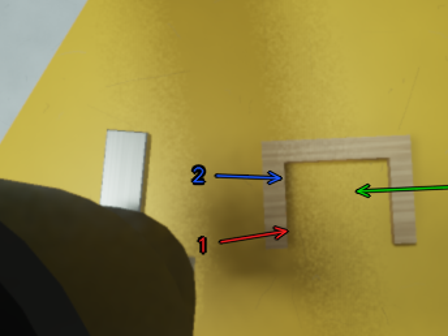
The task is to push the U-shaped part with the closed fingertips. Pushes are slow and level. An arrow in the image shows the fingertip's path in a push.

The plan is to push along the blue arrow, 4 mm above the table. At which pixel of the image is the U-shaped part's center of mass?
(337, 178)

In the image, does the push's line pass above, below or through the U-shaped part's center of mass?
Through it

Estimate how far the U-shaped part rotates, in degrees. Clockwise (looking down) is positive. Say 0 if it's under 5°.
0
